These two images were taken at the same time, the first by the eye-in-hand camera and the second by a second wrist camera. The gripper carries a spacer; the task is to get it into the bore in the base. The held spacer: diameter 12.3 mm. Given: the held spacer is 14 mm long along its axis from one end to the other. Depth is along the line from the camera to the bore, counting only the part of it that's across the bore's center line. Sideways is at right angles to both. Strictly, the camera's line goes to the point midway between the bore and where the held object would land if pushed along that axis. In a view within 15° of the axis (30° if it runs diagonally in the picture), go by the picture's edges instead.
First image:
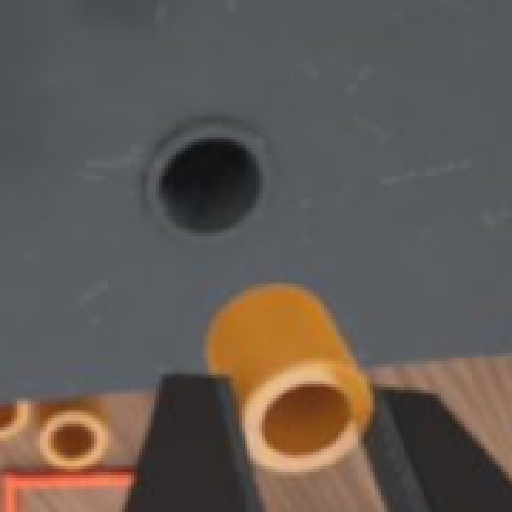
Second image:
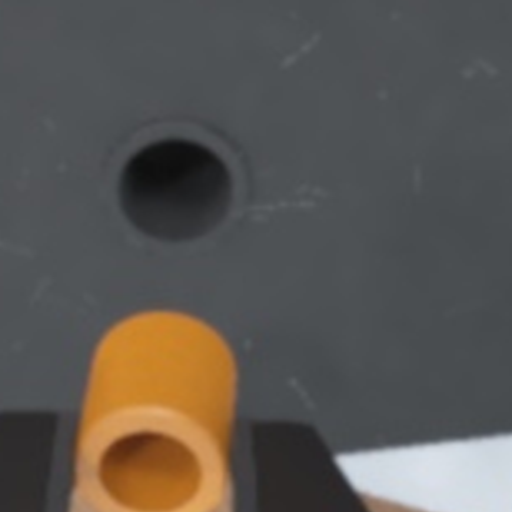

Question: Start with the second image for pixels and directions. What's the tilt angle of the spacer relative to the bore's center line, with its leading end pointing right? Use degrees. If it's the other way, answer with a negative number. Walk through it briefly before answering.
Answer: Leading end at (164, 372)
10 mm back along its center line: (154, 442)
If it were straight, that would be at (162, 442)
The difference has a component of 8.4 px left
At about 12.3 px/mm, that's 8.4 / 12.3 = 0.7 mm
Its back end leans asin(0.7 / 10) = 4° that way, so its leading end points right
=> +4
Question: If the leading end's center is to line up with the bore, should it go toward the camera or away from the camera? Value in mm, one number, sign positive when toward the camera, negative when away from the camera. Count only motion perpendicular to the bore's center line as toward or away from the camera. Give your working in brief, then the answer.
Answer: The second image: leading end at (164, 372), bore at (175, 191)
The first image: leading end at (267, 340), bore at (210, 187)
Let g be the gap along the axis, d the offset away from the second image's camera, and s the offset to the right in the second image
s ≈ -0.7 mm
In the second image it looks 15.8 mm out along the axis: 0.46 g + 0.89 d = 15.8
In the first image it looks 16.1 mm out along the axis: 0.43 g - 0.8 d - 0.41 s = 16.1
Solving: g = 35.6 mm, d = -0.6 mm
=> -0.6
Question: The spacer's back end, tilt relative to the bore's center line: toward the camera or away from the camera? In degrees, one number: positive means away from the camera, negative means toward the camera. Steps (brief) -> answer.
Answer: If it were straight, the spacer would be seen about 35° from end-on
It's seen about 35° from end-on
Its back end leans 35 - 35 = 0°
=> 0
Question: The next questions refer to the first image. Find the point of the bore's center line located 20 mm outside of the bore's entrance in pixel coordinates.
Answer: (236, 263)
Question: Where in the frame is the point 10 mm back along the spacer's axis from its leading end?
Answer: (293, 395)
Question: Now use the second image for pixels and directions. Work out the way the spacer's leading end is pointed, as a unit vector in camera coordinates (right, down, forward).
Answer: [0.08, -0.52, 0.85]
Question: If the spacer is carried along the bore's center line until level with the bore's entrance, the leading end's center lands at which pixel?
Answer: (169, 186)
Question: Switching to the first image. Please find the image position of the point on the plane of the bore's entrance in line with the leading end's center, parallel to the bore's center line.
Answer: (214, 191)
